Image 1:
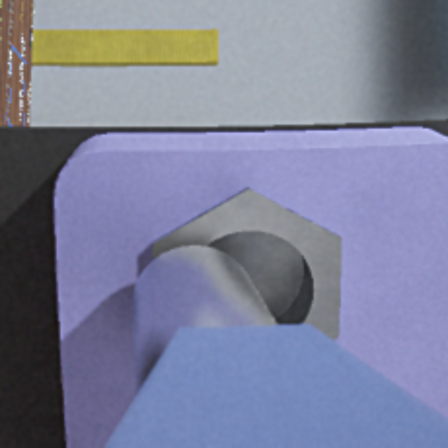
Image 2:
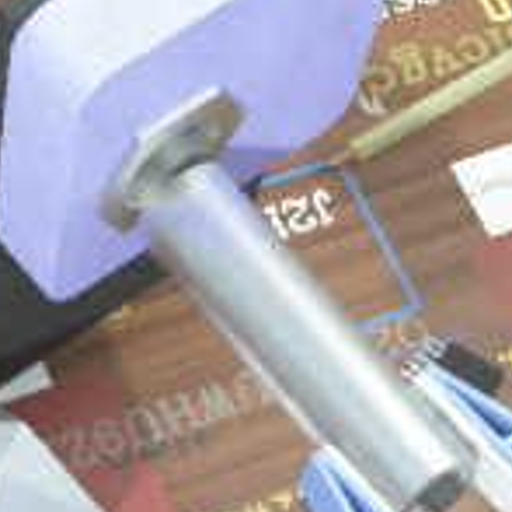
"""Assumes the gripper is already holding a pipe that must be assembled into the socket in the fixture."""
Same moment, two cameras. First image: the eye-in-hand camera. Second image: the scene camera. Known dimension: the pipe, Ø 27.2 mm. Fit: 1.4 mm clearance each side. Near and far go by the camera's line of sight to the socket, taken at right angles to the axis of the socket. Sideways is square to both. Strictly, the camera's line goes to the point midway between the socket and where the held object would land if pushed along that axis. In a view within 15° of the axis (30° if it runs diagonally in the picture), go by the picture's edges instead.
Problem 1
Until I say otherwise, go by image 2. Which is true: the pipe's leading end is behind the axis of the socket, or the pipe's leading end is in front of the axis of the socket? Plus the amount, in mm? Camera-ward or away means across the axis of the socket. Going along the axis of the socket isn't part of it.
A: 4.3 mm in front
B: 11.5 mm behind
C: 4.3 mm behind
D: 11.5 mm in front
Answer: B
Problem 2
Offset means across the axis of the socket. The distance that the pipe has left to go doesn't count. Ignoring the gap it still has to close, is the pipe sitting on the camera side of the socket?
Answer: No
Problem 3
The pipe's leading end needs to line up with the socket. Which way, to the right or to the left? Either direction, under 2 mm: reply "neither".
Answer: right
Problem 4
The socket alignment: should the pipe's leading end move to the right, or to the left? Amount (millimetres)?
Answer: right, 5.0 mm
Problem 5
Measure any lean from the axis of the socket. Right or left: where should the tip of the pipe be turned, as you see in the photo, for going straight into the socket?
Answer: left
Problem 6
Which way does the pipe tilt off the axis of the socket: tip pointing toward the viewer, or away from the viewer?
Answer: away
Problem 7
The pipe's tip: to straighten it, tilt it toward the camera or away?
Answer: Toward, by 4.6°.
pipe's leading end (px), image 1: [193, 304]
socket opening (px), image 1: [248, 293]
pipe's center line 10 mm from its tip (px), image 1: [197, 318]
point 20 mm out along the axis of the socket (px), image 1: [257, 325]
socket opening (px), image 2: [171, 164]
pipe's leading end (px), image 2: [179, 203]
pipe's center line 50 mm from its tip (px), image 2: [302, 345]
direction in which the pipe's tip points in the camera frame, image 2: [-0.58, -0.71, 0.41]
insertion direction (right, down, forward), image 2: [-0.62, -0.71, 0.34]
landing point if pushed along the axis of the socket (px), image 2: [167, 190]
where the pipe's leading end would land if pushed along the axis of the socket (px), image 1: [193, 297]
